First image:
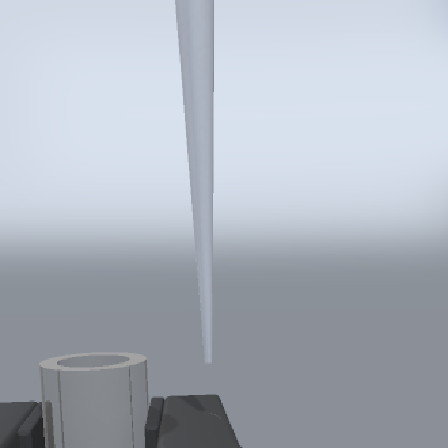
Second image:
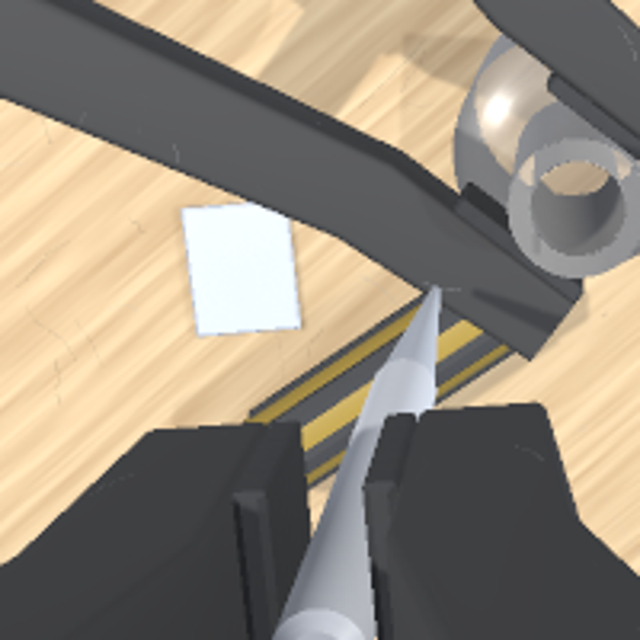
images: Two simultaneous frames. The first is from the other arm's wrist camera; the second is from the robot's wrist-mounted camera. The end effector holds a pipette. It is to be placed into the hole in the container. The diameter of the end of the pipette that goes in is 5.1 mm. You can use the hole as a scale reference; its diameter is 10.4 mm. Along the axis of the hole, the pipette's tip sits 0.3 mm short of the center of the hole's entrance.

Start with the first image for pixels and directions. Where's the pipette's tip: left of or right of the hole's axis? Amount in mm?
16.1 mm right
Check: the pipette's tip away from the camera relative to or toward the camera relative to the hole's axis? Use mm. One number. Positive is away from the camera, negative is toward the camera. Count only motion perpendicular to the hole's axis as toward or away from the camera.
-8.0
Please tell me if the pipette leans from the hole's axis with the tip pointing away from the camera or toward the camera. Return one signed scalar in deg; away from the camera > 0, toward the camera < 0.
0
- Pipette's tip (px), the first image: [208, 362]
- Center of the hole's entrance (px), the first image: [93, 360]
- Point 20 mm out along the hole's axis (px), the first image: [84, 220]
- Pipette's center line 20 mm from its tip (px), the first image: [202, 214]
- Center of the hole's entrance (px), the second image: [577, 209]
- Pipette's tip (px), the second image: [435, 290]
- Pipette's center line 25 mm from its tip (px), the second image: [421, 335]
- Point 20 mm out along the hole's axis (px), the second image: [579, 237]
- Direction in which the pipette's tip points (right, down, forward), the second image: [-0.01, -0.22, 0.98]
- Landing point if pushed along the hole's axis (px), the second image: [436, 290]
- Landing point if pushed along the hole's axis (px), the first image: [208, 364]
